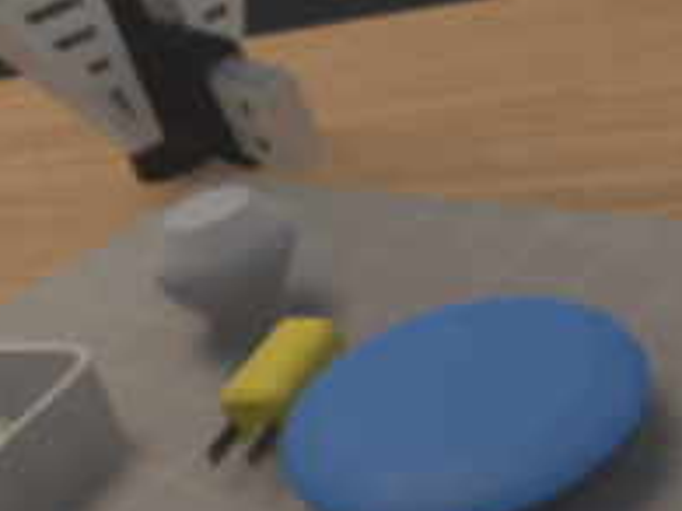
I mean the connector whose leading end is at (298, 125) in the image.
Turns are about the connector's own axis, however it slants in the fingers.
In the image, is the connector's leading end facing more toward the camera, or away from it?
Toward

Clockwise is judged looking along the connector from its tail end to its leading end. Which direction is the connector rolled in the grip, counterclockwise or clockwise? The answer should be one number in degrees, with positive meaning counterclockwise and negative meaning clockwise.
-10

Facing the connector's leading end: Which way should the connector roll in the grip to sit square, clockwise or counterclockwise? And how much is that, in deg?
10° clockwise
